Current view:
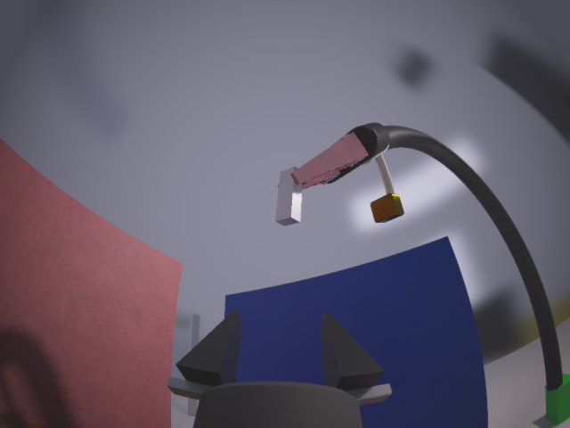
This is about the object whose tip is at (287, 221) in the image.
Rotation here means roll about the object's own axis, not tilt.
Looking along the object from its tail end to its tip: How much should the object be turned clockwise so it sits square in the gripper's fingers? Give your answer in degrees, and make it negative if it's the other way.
19

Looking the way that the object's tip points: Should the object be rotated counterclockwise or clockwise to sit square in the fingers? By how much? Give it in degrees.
19° clockwise
